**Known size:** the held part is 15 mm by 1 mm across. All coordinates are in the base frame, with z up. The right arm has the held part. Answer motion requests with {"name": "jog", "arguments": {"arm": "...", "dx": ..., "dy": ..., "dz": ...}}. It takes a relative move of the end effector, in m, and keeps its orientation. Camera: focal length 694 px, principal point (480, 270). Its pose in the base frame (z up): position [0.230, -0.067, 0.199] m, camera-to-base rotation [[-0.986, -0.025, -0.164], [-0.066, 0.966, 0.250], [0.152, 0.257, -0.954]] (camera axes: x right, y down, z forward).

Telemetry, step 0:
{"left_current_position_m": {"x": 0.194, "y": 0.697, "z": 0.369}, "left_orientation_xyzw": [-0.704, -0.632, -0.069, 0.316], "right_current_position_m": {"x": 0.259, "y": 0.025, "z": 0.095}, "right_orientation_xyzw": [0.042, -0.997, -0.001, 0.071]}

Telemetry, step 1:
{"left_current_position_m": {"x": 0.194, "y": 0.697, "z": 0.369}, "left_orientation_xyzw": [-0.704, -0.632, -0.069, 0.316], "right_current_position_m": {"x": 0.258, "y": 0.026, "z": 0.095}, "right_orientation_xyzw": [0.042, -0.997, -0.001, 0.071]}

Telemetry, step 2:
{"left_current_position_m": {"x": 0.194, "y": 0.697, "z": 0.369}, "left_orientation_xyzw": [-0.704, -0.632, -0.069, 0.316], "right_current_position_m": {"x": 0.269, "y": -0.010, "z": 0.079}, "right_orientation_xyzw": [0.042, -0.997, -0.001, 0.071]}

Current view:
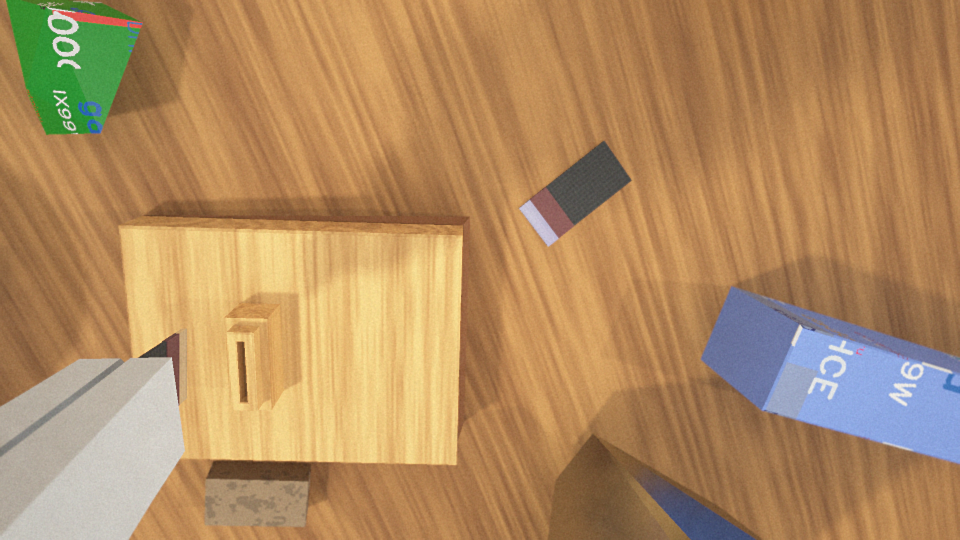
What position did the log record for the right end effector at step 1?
{"x": 0.258, "y": 0.026, "z": 0.095}
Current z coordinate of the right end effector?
0.079
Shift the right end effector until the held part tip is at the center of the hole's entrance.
{"name": "jog", "arguments": {"arm": "right", "dx": -0.008, "dy": 0.011, "dz": -0.021}}
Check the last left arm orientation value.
[-0.704, -0.632, -0.069, 0.316]
